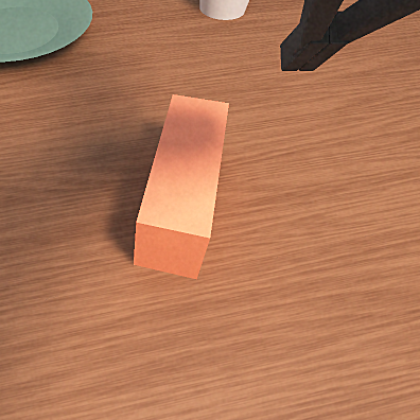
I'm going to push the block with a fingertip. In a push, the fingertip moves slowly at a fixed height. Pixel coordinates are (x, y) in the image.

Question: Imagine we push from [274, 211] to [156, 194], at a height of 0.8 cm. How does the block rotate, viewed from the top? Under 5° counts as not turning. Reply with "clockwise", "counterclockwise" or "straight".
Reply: clockwise
